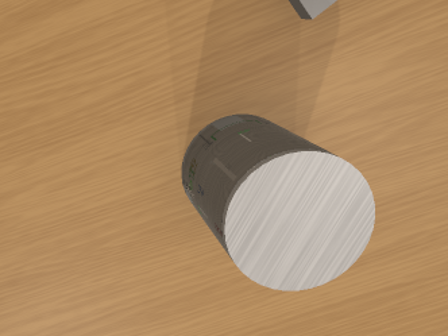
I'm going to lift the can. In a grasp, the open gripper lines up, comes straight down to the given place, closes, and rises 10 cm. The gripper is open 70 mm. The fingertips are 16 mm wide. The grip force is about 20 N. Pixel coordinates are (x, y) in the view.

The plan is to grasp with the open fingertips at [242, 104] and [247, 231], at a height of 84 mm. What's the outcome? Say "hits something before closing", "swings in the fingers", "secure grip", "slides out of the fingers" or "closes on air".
hits something before closing
